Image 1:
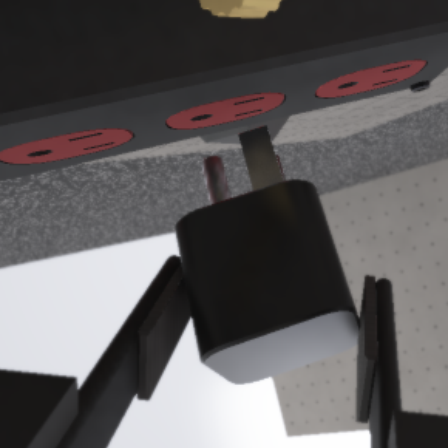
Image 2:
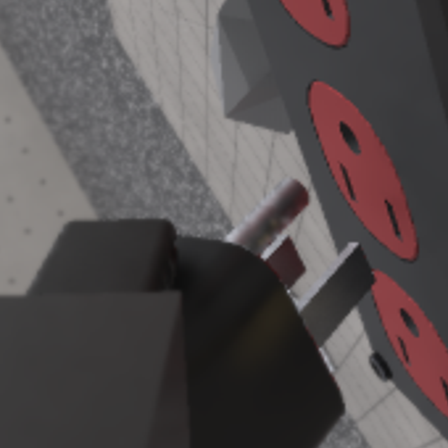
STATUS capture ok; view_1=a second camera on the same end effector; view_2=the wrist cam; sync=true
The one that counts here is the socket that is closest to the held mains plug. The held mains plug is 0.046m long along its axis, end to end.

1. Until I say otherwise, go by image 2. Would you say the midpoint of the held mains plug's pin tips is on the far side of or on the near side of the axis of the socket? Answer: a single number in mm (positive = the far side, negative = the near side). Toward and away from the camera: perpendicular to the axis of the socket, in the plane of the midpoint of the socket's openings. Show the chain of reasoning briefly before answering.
Image 2: tip at [314, 225], socket at [360, 172]
Image 1: tip at [237, 152], socket at [227, 111]
Let g be the gap along the axis, d the offset away from image 2's camera, and s the offset downward in image 2
s ≈ 3.1 mm
In image 2 it looks 8.8 mm out along the axis: 0.96 g + 0.29 d = 8.8
In image 1 it looks 0.0 mm across the axis (right is positive): 0.57 d + 0.82 s = 0.0
Solving: g = 10.5 mm, d = -4.5 mm
Answer: -4.5
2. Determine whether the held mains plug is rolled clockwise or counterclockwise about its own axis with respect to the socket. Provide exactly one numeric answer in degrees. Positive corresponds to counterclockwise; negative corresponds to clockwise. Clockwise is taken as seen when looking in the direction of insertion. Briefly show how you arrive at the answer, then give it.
Across its tip, its midline runs from [290, 175] to [337, 272]
Matched to the socket, that would run from [296, 176] to [331, 270]
So it's rolled about 8° counterclockwise
Answer: 8
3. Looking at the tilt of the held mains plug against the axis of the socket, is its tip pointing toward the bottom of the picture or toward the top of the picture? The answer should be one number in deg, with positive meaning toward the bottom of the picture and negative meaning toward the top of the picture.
-15
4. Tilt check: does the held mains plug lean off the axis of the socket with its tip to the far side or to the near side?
Far side
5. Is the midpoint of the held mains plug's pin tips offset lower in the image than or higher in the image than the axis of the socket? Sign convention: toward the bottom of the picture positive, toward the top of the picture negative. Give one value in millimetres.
3.1
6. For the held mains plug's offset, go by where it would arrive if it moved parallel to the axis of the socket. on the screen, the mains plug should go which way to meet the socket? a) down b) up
b
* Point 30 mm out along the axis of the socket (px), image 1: [258, 238]
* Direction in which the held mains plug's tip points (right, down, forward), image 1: [-0.31, -0.82, 0.48]
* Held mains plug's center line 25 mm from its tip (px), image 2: [195, 355]
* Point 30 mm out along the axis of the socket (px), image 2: [172, 280]
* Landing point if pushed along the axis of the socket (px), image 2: [380, 187]
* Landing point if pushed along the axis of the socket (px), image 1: [225, 107]
